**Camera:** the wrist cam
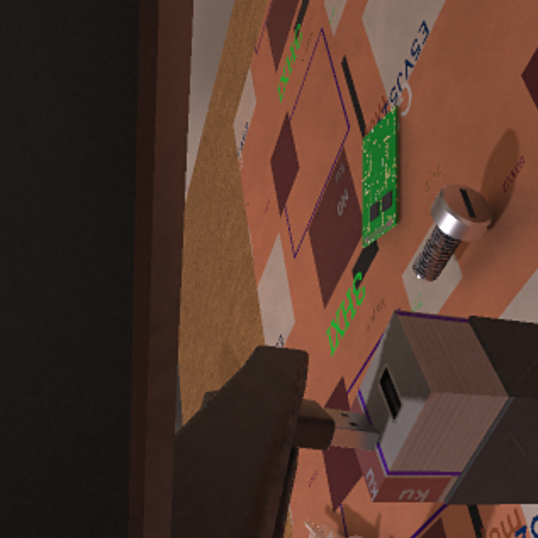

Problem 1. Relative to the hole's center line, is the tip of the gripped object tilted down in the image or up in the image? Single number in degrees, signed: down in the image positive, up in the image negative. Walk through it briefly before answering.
Tip at (367, 431)
10 mm back along its center line: (329, 426)
If it were straight, that would be at (327, 430)
The difference has a component of 3.8 px up in the image
At about 4.4 px/mm, that's 3.8 / 4.4 = 0.9 mm
Its tail end leans asin(0.9 / 10) = 5° that way, so its tip points down in the image
So: 5
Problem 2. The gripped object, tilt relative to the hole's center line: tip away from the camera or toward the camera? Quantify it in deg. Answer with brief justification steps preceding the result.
If it were straight, the gripped object would be seen about 66° from end-on
It's seen about 60° from end-on
Its tail end leans 66 - 60 = 6° toward the camera, so its tip points away from the camera
So: Away, 6°
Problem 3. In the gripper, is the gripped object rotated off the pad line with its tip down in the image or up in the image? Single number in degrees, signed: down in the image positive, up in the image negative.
11
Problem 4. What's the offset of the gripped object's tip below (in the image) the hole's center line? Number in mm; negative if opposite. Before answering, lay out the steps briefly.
Tip at (367, 431), hole at (390, 392)
Gap along the axis ≈ 0.7 mm
Pushed straight in, it lands at (370, 431)
Its miss has a component of 39.6 px down in the image
Scale that way ≈ 4.38 px/mm
Offset = 39.6 / 4.38 = 9.0 mm
So: 9.0
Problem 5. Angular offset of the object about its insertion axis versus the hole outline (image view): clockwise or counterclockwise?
counterclockwise
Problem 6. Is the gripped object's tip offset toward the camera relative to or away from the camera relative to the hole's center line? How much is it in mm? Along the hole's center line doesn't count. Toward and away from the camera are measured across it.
Away, 9.7 mm
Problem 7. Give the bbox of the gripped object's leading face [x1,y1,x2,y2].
[354, 412, 381, 451]
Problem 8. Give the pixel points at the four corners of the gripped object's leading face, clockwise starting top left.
(360, 412), (381, 433), (375, 451), (354, 429)
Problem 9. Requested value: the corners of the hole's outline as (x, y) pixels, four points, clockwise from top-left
(386, 365), (402, 405), (394, 420), (379, 381)
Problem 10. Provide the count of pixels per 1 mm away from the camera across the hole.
2.0
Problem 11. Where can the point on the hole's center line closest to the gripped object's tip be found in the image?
(387, 392)
